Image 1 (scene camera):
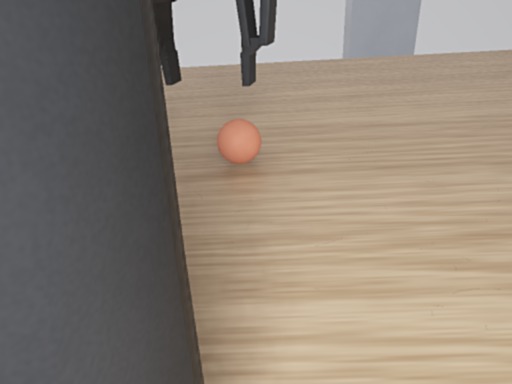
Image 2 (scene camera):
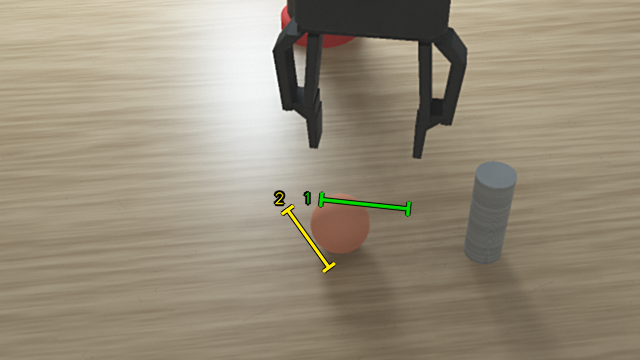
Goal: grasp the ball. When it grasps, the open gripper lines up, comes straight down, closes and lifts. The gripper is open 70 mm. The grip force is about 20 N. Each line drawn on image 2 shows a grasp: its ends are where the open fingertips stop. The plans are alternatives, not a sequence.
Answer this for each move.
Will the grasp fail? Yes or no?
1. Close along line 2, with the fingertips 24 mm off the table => Yes
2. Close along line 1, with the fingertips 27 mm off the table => Yes
